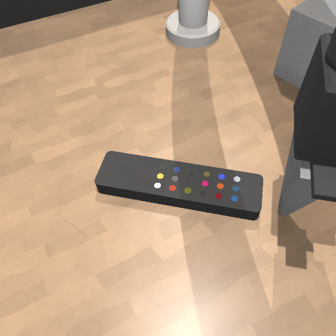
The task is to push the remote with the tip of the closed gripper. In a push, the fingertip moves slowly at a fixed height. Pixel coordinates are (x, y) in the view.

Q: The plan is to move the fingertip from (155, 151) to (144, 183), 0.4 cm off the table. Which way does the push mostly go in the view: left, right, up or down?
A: down

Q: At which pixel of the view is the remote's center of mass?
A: (178, 184)

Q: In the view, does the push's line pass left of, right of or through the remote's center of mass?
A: Left of it

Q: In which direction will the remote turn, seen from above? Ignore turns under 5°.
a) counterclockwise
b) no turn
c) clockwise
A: a
